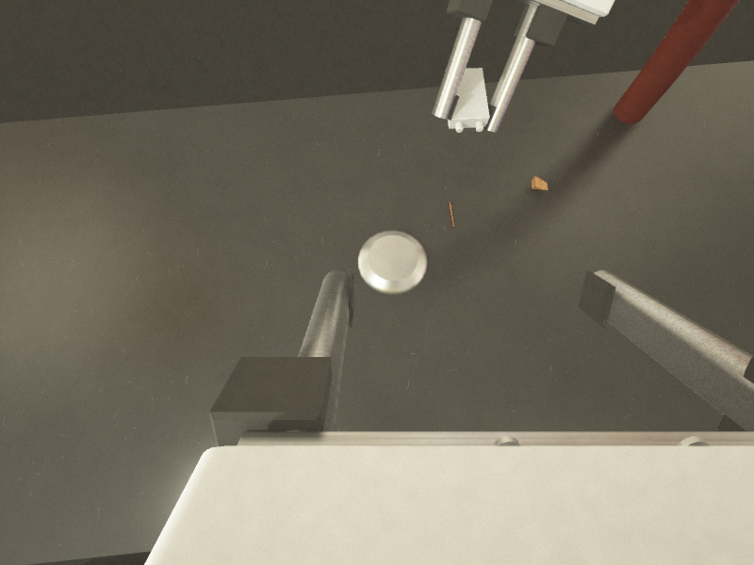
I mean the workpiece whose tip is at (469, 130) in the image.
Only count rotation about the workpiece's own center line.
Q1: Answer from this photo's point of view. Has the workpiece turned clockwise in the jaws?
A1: no
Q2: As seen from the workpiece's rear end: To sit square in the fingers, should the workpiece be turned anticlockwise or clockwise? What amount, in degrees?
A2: anticlockwise, 18°
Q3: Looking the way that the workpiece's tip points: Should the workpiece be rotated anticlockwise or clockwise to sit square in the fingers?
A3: anticlockwise
